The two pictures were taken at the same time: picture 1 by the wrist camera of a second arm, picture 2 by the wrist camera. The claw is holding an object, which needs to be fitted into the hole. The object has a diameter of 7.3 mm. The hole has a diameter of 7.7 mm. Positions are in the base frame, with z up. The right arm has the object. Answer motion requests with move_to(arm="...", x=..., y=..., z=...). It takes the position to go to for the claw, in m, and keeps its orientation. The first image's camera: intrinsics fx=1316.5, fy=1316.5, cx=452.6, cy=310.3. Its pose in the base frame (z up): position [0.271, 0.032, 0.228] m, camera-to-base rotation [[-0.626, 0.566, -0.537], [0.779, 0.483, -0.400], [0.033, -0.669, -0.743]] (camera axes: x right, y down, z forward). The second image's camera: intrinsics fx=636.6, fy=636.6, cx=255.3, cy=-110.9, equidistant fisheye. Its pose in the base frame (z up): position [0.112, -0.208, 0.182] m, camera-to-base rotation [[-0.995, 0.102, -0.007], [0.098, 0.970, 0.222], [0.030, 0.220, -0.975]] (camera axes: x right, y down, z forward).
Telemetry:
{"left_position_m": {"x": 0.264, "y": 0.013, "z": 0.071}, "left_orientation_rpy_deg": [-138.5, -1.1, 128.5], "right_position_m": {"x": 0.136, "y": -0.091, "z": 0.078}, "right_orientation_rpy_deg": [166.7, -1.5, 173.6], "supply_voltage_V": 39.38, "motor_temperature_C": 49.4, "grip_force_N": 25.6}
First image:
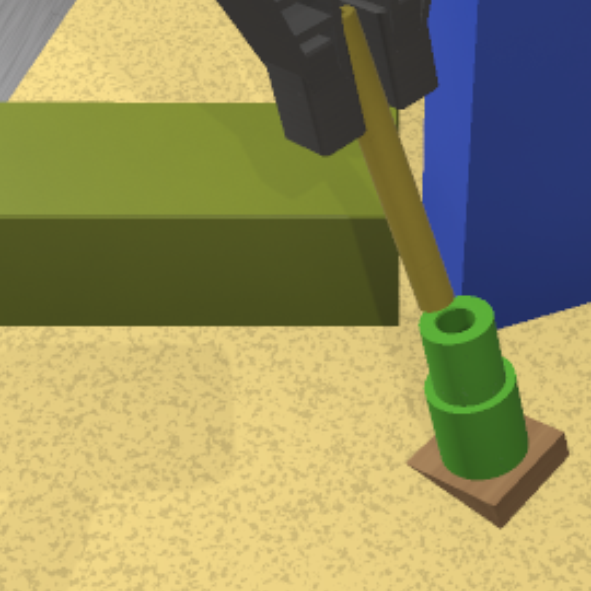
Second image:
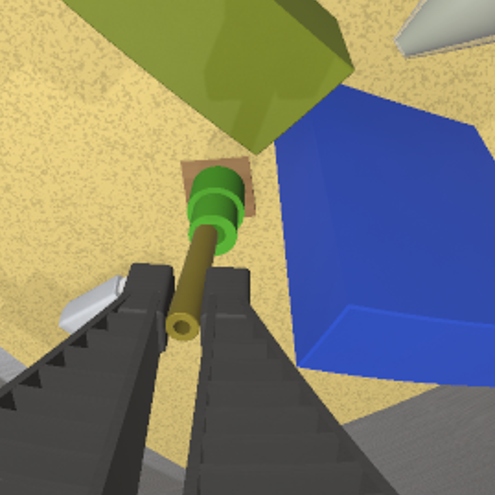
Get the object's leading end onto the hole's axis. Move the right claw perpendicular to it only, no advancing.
move_to(arm="right", x=0.135, y=-0.088, z=0.079)

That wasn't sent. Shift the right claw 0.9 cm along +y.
move_to(arm="right", x=0.136, y=-0.082, z=0.078)

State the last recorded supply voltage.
39.38 V
